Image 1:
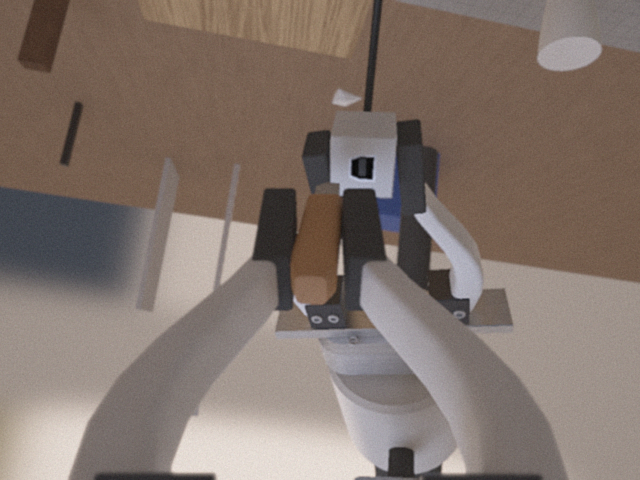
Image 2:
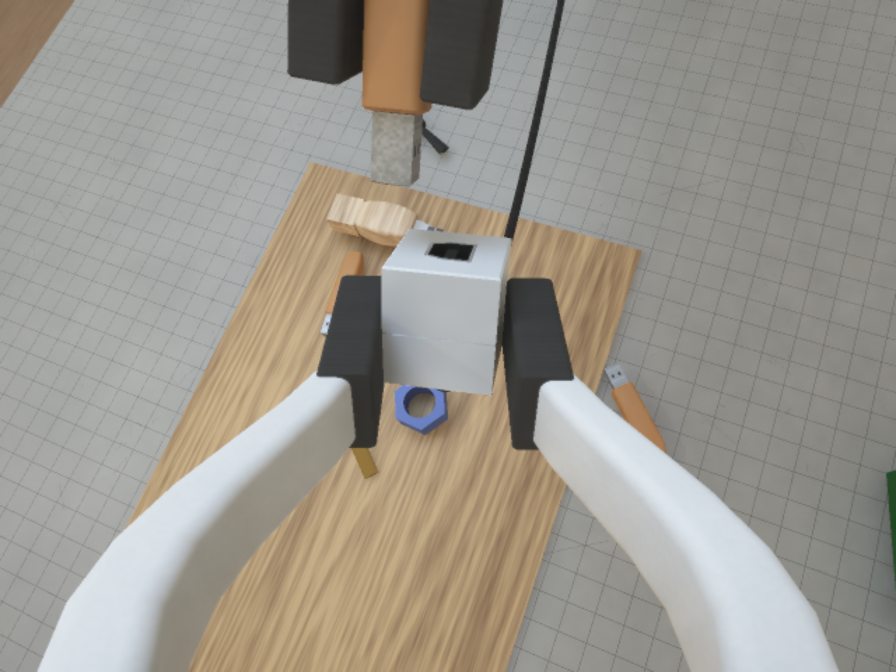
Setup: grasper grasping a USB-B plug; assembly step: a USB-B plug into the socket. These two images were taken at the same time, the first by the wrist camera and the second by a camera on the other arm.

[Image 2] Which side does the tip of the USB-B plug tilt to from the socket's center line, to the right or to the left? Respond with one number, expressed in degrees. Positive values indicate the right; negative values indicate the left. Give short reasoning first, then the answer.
Tip at [394, 181]
20 mm back along its center line: [399, 58]
If it were straight, that would be at [394, 59]
The difference has a component of 4.6 px to the right
At about 6.13 px/mm, that's 4.6 / 6.13 = 0.8 mm
Its back end leans asin(0.8 / 20) = 2° that way, so its tip points to the left
=> -2
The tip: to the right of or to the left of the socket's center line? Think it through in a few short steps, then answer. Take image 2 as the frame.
Tip at [394, 181], socket at [450, 251]
Gap along the axis ≈ 13.1 mm
Pushed straight in, it lands at [394, 251]
Its miss has a component of 56.3 px to the left
Scale that way ≈ 5.37 px/mm
Offset = 56.3 / 5.37 = 10.5 mm
=> left
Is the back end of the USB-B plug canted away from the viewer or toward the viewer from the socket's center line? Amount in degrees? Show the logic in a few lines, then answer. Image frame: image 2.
If it were straight, the USB-B plug would be seen about 75° from end-on
It's seen about 80° from end-on
Its back end leans 80 - 75 = 5° away from the viewer, so its tip points toward the viewer
=> 5° away
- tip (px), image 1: [328, 194]
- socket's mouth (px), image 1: [362, 168]
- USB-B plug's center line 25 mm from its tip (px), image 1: [321, 231]
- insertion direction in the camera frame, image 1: [0.11, -0.56, 0.82]
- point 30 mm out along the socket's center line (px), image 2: [458, 81]
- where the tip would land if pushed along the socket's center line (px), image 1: [331, 175]
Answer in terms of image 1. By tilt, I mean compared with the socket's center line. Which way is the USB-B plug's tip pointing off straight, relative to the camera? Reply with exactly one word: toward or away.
away
